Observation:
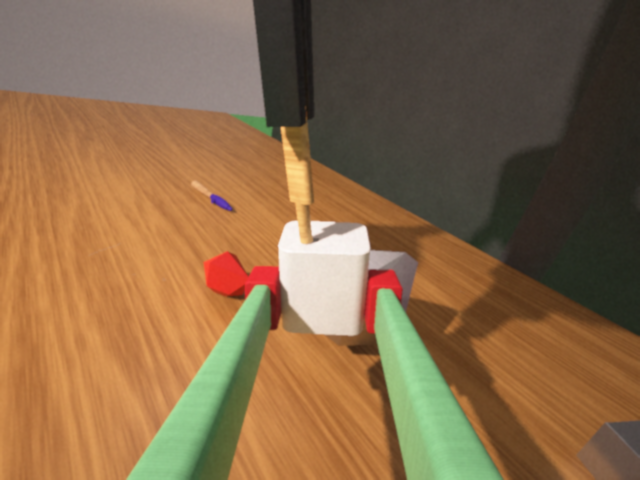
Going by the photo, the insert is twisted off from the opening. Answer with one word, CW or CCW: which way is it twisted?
CW
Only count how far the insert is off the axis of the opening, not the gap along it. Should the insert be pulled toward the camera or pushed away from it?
pushed
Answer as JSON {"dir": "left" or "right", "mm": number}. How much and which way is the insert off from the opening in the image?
{"dir": "left", "mm": 2.4}
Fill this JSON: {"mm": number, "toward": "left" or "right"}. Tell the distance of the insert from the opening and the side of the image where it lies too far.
{"mm": 2.4, "toward": "left"}
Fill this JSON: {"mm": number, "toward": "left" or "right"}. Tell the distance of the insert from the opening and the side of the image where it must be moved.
{"mm": 2.4, "toward": "right"}
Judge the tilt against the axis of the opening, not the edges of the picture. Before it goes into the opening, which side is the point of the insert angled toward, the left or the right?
It's angled toward the right.
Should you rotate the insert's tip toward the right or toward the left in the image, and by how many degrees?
Toward the left, 5.4°
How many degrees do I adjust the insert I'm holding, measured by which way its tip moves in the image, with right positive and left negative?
-5.4°
